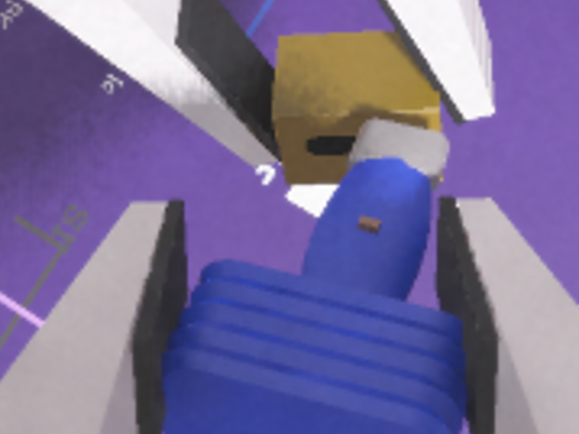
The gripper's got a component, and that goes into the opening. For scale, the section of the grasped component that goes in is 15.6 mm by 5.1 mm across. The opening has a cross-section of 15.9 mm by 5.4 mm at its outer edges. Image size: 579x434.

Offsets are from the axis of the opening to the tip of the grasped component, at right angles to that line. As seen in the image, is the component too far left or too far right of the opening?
Too far right

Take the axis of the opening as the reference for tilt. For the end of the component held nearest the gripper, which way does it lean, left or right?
left

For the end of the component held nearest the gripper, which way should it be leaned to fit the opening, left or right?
right

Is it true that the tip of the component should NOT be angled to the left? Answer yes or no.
no

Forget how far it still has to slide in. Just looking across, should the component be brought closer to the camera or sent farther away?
farther away

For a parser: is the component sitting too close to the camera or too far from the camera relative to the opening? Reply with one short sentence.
It is too close to the camera.

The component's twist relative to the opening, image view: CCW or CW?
CW

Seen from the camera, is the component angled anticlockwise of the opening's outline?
No

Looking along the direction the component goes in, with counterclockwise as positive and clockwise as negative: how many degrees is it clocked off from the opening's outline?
-7.1°

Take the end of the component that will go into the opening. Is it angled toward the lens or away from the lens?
Away from the lens

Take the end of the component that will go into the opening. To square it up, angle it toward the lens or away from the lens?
Toward the lens

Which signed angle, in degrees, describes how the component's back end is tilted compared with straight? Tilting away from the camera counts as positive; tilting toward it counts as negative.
-9.9°
